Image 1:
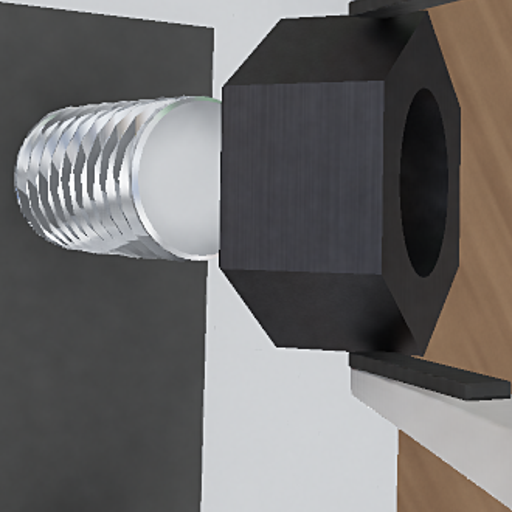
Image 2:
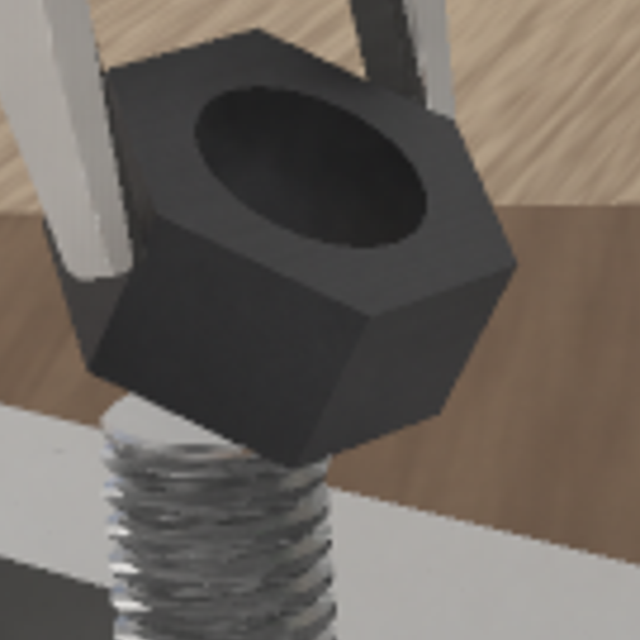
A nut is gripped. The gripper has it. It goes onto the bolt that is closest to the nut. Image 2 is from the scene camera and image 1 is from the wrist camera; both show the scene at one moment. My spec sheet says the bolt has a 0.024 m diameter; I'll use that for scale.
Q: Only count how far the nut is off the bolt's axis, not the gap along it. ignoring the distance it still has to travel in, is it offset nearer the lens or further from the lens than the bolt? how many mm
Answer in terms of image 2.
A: nearer the lens, 3 mm
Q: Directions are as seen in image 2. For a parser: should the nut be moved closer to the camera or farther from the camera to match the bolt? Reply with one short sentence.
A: It should be moved farther from the camera.
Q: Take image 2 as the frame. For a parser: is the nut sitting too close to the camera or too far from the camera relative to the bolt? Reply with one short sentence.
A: It is too close to the camera.
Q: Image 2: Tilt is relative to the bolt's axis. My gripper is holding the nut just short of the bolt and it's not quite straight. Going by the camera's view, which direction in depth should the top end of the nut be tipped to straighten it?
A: Away from the camera
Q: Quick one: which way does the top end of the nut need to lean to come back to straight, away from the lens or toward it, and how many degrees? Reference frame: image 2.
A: Away from the lens, 21.9°
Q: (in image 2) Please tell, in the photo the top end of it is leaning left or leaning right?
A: right
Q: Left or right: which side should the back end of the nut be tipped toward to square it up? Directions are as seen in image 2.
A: Left
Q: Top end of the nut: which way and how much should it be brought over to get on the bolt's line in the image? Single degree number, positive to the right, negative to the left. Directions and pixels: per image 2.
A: -22.8°
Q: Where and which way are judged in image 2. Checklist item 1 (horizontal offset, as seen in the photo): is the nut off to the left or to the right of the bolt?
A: Right
